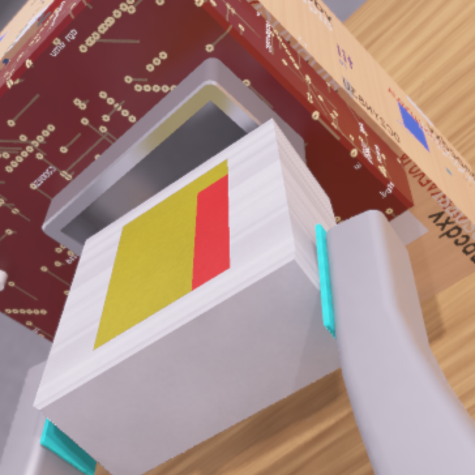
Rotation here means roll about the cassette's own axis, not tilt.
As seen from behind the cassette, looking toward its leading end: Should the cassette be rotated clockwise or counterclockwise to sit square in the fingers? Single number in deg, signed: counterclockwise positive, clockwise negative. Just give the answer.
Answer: -2
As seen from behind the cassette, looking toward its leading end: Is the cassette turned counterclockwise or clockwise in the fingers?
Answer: Counterclockwise
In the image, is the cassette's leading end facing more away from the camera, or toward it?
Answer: Away
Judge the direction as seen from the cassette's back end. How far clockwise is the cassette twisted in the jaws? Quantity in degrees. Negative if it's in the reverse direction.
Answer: -2
